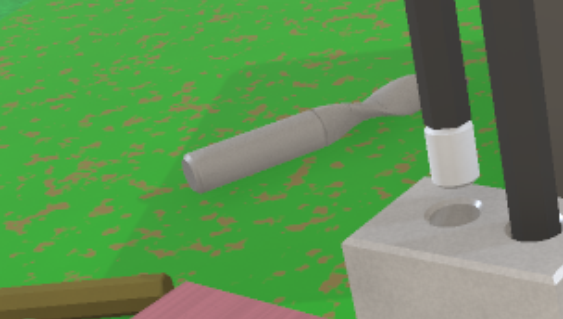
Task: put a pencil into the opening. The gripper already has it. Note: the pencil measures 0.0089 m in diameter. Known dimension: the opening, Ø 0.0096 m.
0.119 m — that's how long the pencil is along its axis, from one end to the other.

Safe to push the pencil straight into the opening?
No. Tilt the pencil's upper end 5 deg nearer to the camera, pivoting on its bottom. Shift the pencil 1.3 mm to the left and 4.1 mm nearer to the camera. Then slide it straight in.

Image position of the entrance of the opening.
(454, 212)

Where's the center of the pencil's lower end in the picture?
(456, 181)

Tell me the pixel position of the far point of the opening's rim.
(452, 200)

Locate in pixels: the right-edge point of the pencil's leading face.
(475, 179)

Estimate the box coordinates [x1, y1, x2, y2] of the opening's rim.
[428, 199, 479, 225]

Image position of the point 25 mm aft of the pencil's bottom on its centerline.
(437, 53)

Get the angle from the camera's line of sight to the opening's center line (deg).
62 deg

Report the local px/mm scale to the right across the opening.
5.5

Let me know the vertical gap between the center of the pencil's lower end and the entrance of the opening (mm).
4.1 mm

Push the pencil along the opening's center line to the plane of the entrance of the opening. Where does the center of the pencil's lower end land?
(459, 201)

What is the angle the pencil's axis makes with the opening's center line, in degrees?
5 deg
